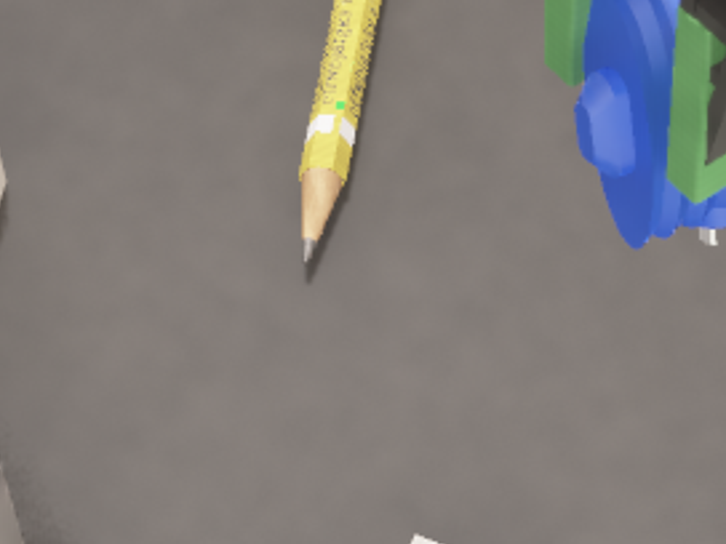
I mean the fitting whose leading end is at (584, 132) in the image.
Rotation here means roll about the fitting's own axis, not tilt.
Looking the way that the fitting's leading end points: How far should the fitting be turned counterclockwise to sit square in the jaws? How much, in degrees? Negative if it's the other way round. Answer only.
26

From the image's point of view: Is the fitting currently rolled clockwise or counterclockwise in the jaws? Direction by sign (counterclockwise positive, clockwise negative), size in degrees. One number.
26

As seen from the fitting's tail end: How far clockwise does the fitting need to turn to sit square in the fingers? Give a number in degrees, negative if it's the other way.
-26
